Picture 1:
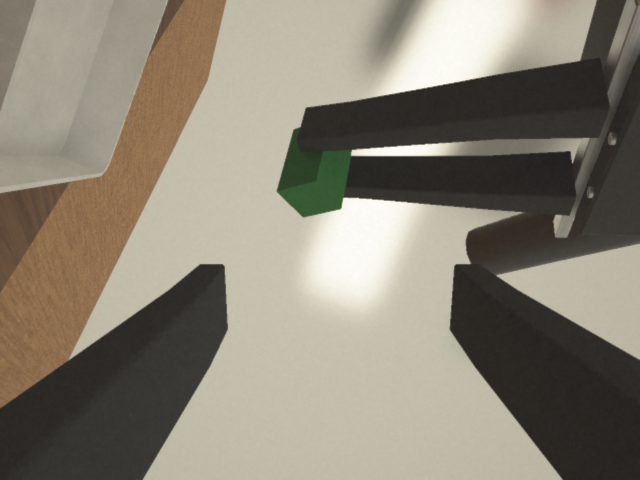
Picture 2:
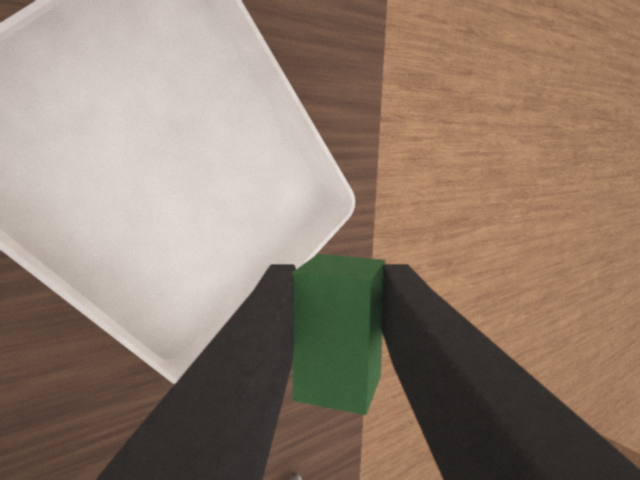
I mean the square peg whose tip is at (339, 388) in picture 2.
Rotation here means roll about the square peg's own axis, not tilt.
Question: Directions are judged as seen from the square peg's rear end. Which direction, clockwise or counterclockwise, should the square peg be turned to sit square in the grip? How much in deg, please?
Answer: 18° counterclockwise

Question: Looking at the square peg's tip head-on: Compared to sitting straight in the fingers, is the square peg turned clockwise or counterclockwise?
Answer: counterclockwise
